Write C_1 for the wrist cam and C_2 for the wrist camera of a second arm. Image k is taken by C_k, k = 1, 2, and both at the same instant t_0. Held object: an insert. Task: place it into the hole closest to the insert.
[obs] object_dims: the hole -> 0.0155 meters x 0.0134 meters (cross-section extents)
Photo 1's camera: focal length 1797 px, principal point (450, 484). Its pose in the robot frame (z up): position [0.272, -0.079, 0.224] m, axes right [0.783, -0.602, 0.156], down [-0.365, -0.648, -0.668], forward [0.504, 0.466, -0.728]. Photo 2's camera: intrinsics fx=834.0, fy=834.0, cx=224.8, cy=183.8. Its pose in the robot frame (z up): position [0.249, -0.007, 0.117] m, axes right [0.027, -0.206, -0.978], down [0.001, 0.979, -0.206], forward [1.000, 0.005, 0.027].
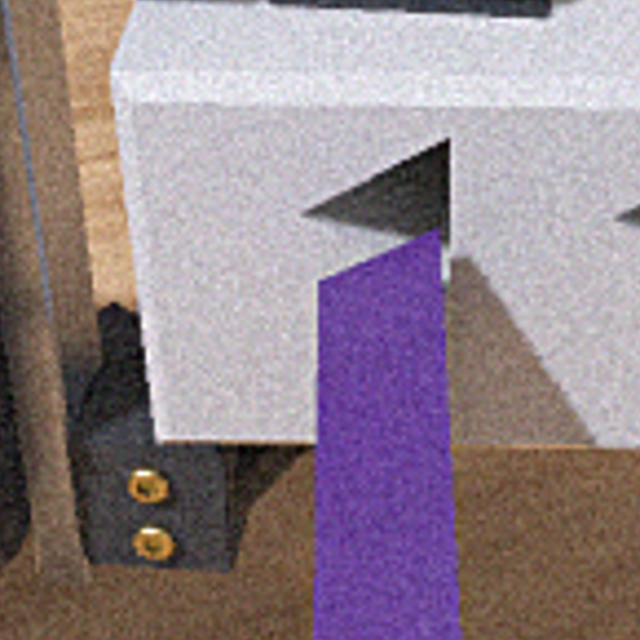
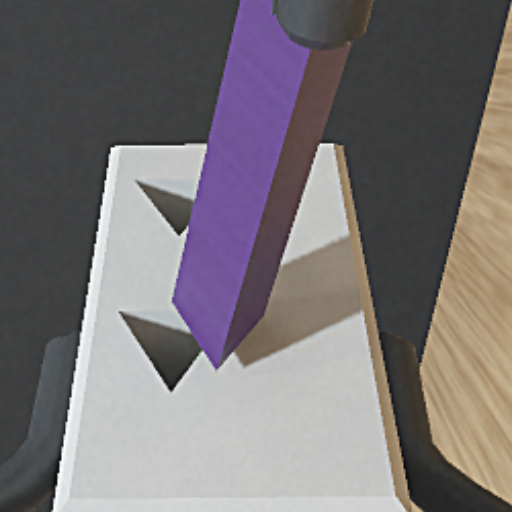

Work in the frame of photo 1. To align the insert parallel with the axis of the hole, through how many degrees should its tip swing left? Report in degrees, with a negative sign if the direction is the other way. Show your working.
Tip at (398, 280)
30 mm back along its center line: (405, 544)
If it were straight, that would be at (379, 489)
The difference has a component of 31.9 px right
At about 12.68 px/mm, that's 31.9 / 12.68 = 2.5 mm
Its back end leans asin(2.5 / 30) = 5° that way, so its tip points left
Answer: -5
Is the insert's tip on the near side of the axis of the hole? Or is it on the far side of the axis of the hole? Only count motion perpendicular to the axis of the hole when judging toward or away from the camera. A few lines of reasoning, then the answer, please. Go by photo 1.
Photo 1: tip at (398, 280), hole at (399, 215)
Photo 2: tip at (217, 328), hole at (173, 336)
Let g be the gap along the axis, d the offset away from photo 1's camera, and s the offset to the right in photo 1
s ≈ 0.4 mm
In photo 1 it looks 5.8 mm out along the axis: 0.51 g + 0.86 d = 5.8
In photo 2 it looks 0.6 mm out along the axis: 0.64 g - 0.14 d + 0.75 s = 0.6
Solving: g = 1.7 mm, d = 5.7 mm
Answer: Far side
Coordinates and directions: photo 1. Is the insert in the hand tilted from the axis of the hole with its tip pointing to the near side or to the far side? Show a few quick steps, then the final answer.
If it were straight, the insert would be seen about 32° from end-on
It's seen about 44° from end-on
Its back end leans 44 - 32 = 12° to the far side, so its tip points to the near side
Answer: Near side
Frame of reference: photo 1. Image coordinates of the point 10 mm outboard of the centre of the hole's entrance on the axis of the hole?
(393, 275)
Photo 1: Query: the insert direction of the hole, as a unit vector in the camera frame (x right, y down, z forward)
[0.03, -0.63, 0.78]
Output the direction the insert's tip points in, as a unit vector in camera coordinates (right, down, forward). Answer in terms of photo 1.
[-0.04, -0.77, 0.63]
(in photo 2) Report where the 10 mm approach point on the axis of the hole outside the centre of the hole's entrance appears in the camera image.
(170, 283)
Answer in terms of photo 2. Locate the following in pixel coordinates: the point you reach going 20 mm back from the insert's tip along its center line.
(250, 209)
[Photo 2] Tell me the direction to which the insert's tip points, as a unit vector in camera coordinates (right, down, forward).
[-0.20, 0.79, 0.58]
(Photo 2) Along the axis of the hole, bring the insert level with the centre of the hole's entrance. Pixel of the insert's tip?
(217, 336)
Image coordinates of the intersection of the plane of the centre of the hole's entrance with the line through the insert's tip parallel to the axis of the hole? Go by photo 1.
(398, 270)
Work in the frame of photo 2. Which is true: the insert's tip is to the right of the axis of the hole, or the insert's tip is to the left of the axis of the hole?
Right
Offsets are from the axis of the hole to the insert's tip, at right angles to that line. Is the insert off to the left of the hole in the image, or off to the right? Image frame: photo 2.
It's off to the right.
